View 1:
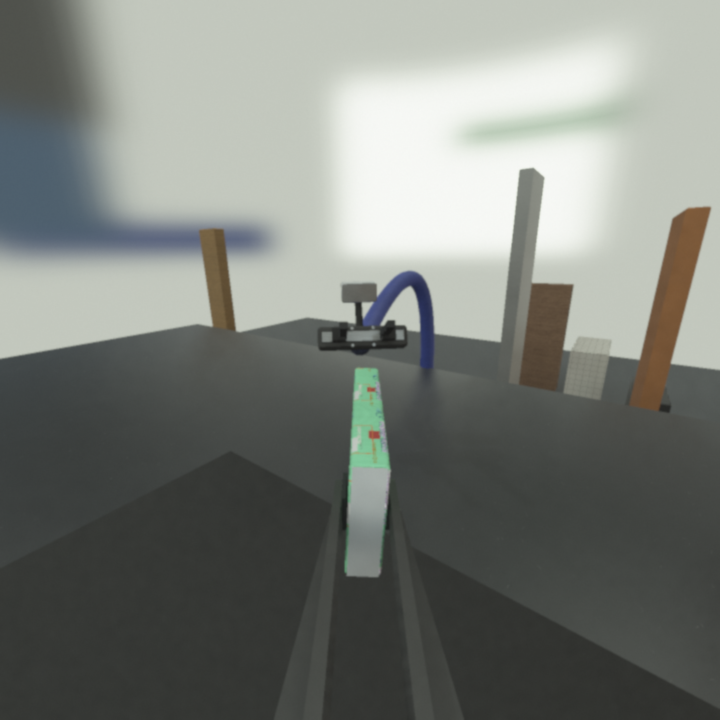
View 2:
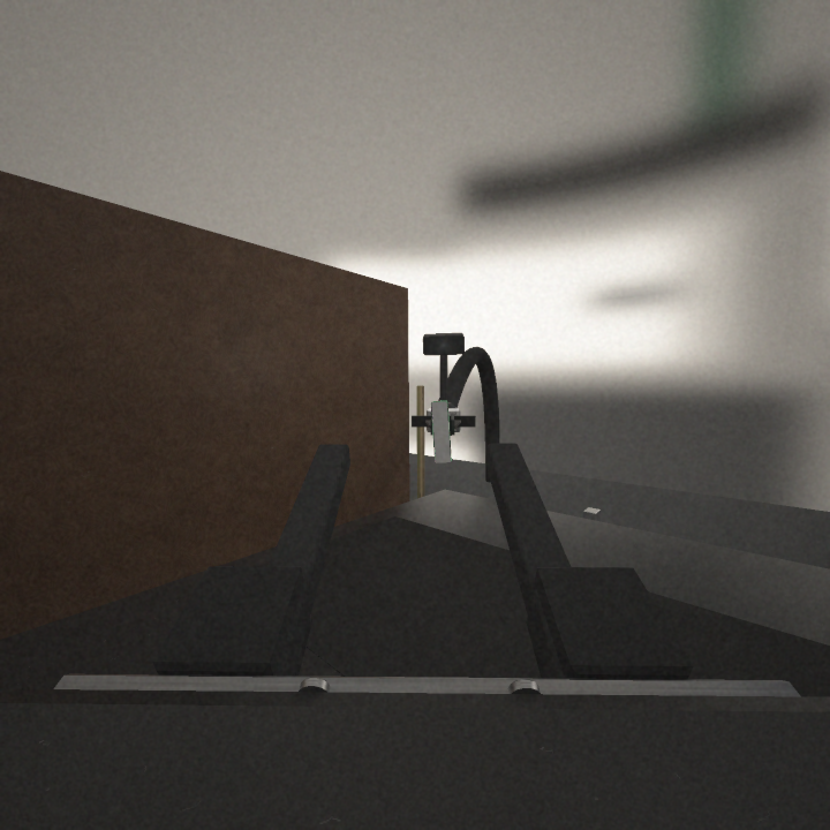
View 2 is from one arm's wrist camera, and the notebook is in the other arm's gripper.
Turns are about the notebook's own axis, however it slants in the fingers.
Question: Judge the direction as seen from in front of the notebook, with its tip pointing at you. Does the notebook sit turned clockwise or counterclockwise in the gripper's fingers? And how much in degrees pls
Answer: counterclockwise, 3.8 degrees
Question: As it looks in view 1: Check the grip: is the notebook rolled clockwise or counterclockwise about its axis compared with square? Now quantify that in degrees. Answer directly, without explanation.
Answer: clockwise, 3.8 degrees
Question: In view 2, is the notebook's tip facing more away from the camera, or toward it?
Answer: toward
